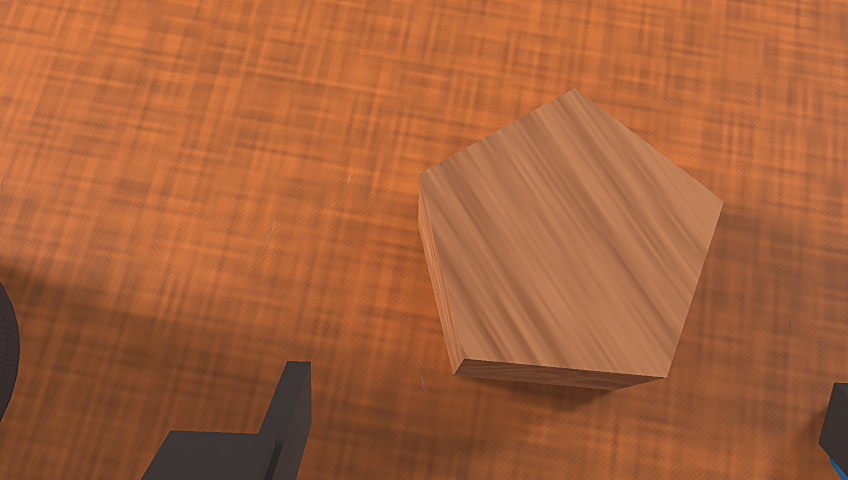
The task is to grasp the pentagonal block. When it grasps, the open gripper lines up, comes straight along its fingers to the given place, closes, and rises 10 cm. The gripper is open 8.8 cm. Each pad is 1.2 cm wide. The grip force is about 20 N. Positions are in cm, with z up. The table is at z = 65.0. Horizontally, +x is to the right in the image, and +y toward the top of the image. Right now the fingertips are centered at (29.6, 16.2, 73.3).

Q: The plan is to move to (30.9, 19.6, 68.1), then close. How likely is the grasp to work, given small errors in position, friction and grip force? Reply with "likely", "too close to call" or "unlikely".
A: likely
